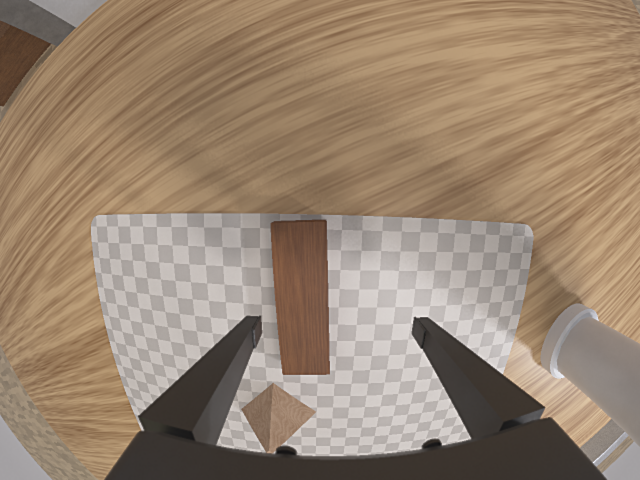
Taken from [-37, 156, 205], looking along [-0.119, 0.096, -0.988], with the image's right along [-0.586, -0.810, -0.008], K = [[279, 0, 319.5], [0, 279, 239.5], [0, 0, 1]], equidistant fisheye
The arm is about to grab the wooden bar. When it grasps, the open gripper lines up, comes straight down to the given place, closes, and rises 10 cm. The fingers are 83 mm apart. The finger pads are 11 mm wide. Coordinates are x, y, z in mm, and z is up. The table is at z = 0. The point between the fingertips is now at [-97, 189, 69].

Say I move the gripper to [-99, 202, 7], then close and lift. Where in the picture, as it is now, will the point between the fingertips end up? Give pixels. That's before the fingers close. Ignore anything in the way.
[321, 300]

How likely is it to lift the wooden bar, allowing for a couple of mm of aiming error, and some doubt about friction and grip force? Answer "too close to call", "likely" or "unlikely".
likely

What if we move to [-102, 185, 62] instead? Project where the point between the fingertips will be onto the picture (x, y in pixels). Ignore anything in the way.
[348, 324]

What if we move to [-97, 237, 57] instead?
[273, 356]

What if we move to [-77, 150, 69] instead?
[378, 255]

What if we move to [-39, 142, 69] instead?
[347, 184]

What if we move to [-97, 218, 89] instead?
[291, 373]

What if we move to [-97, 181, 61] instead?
[348, 313]

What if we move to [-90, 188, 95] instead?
[334, 340]

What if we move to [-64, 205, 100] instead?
[265, 320]
